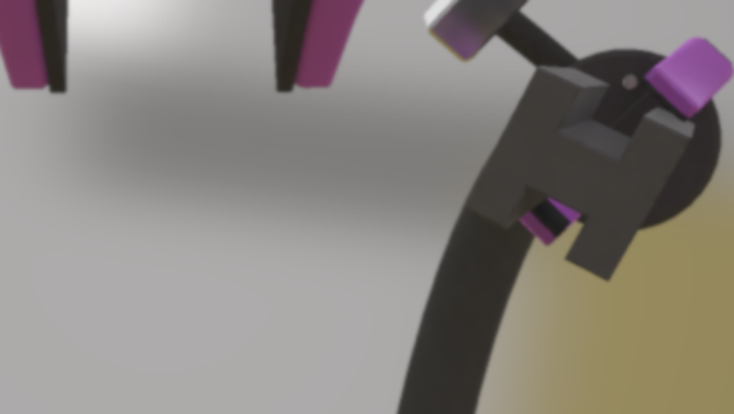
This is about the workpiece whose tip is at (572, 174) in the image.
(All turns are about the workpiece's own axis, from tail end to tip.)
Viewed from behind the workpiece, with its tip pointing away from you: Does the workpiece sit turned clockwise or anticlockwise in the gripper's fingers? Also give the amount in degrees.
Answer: clockwise, 18.3 deg

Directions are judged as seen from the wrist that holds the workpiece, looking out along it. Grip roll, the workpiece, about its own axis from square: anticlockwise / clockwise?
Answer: clockwise

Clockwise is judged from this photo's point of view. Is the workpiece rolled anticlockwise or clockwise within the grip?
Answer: anticlockwise
